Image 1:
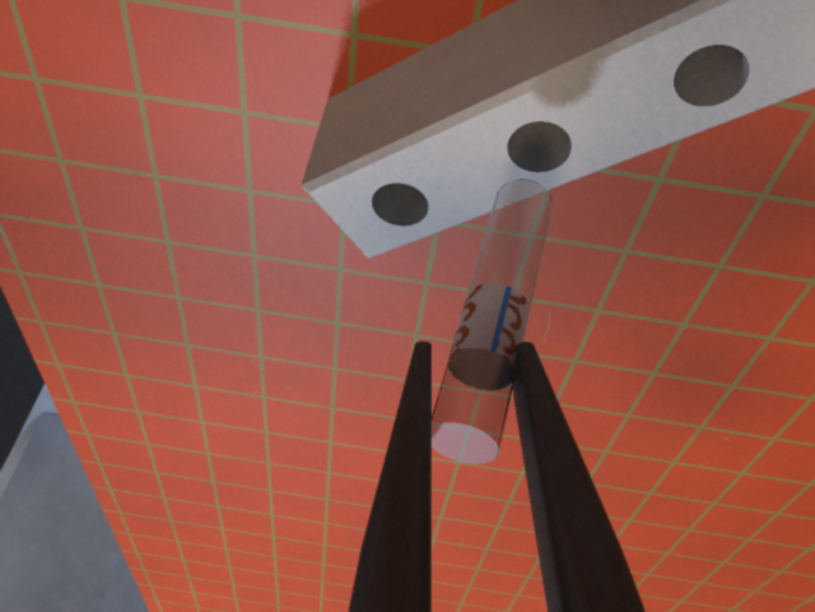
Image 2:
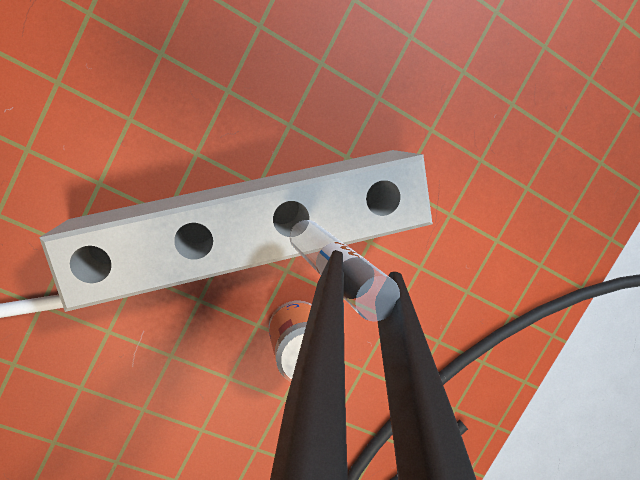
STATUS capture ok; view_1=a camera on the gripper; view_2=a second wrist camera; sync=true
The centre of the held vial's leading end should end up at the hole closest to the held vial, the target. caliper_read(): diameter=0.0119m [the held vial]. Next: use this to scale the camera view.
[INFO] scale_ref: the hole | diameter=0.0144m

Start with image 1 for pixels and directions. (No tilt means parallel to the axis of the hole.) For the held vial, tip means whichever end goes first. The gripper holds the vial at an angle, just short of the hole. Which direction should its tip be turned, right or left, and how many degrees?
Left, 8 degrees
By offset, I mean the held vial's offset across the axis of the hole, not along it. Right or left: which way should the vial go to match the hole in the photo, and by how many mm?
Right, 2.8 mm
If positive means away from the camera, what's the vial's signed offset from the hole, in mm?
-1.8 mm
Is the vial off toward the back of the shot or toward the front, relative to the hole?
Toward the front
